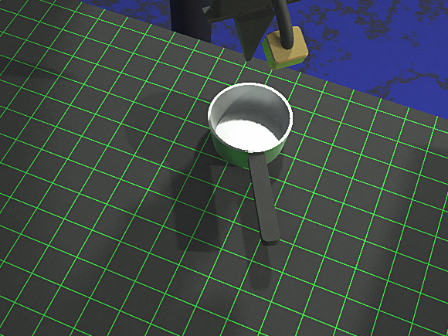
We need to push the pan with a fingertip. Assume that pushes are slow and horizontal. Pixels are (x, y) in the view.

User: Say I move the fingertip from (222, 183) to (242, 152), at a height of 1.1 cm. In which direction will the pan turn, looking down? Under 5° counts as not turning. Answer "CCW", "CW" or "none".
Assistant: none
